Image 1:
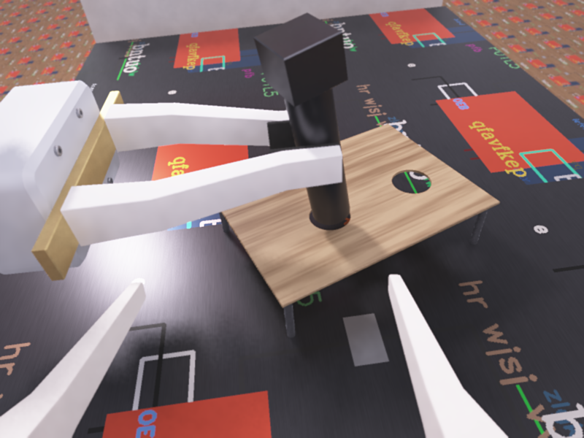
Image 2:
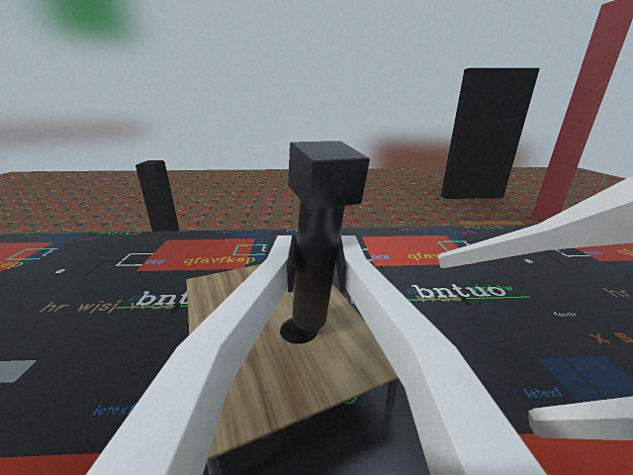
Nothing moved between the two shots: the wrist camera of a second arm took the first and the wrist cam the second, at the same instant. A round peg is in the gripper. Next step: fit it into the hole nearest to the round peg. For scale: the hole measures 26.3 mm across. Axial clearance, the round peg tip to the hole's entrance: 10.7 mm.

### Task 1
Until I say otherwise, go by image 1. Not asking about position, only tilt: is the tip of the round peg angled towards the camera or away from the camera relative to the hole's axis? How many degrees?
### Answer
away, 6 deg
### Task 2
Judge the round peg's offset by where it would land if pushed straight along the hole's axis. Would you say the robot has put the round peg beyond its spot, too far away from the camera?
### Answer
No
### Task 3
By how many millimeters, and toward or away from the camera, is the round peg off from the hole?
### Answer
6.9 mm toward the camera.
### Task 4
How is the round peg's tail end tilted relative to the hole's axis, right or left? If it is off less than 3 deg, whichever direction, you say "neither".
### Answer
left
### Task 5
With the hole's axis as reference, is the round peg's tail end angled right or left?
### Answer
left
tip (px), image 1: (331, 210)
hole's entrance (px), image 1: (329, 215)
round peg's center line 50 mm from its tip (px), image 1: (318, 146)
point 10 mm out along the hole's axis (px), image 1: (329, 203)
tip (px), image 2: (309, 316)
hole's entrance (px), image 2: (299, 329)
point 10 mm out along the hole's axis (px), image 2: (298, 317)
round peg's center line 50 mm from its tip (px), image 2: (316, 256)
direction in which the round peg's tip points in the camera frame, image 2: [-0.09, 0.84, 0.54]
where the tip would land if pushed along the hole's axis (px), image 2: (309, 329)
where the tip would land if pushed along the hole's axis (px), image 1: (331, 223)
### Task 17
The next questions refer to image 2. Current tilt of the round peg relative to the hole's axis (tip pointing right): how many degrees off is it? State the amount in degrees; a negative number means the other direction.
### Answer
-5
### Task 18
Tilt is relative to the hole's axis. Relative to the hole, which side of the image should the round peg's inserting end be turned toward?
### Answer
Right
